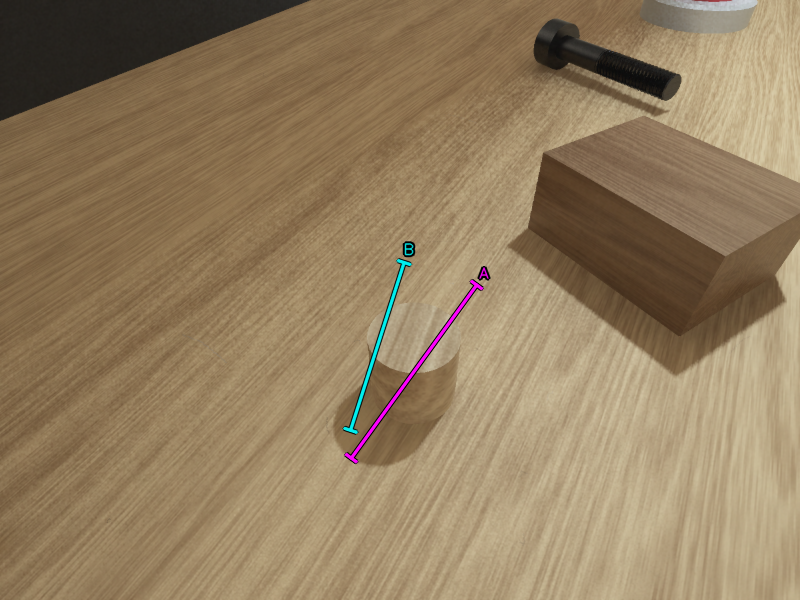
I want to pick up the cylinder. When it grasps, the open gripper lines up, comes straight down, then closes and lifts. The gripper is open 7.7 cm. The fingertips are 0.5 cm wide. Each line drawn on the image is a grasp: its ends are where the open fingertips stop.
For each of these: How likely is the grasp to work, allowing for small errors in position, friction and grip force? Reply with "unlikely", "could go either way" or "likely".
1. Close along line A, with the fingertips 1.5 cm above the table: likely
